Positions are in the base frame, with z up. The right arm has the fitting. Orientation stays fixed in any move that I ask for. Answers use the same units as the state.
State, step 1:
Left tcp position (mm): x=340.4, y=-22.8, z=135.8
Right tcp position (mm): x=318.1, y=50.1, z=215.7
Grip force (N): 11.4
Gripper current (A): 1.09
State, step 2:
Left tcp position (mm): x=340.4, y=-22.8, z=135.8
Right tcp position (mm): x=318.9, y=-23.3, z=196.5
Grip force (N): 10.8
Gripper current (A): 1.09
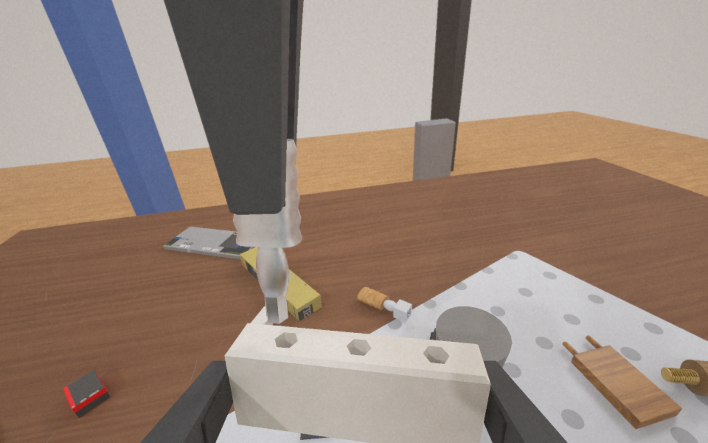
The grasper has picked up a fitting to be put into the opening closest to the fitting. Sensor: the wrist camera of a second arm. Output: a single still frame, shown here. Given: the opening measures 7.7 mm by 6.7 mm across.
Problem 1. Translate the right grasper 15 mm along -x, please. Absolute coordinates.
x=303.9, y=-23.3, z=196.5
